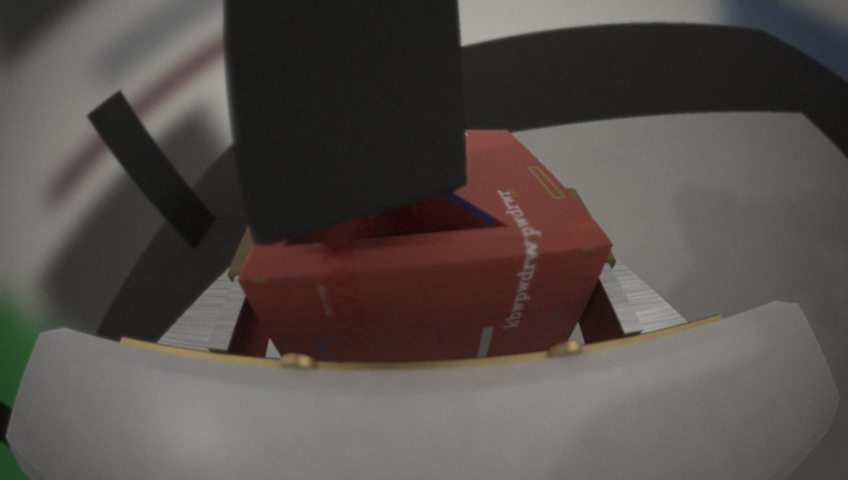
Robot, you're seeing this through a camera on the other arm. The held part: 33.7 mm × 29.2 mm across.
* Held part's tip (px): (347, 203)
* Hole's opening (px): (392, 201)
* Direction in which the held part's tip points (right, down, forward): [0.06, 0.92, 0.39]
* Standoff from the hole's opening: 4.5 mm
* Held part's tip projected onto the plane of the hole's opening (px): (351, 226)
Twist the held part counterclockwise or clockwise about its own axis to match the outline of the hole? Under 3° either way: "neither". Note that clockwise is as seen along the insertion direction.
Clockwise
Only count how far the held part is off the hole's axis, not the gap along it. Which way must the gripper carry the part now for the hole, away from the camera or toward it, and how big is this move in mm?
Away from the camera, 6.4 mm.
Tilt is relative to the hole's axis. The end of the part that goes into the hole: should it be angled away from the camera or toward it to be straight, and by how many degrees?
Away from the camera, 15°
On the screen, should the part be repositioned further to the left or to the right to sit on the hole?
It should be repositioned further to the right.
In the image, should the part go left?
No
